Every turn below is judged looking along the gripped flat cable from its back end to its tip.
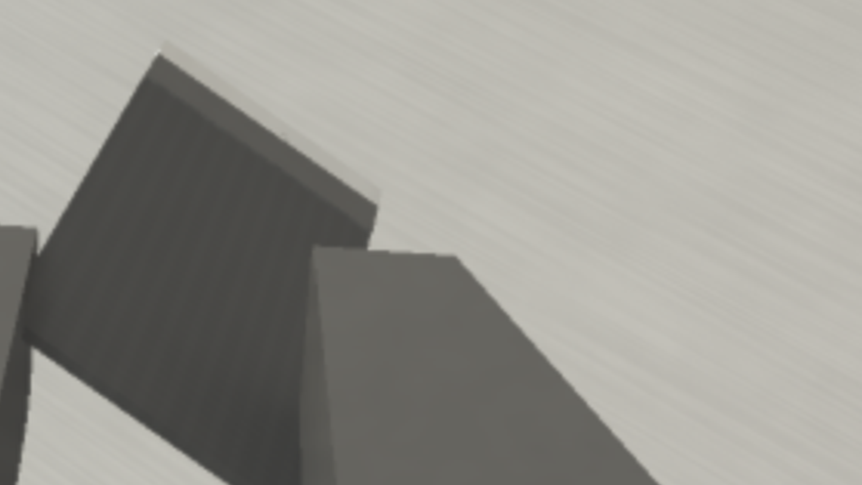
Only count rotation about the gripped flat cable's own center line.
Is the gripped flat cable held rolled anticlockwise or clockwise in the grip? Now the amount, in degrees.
clockwise, 31.1°
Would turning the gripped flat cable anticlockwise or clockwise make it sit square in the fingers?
anticlockwise
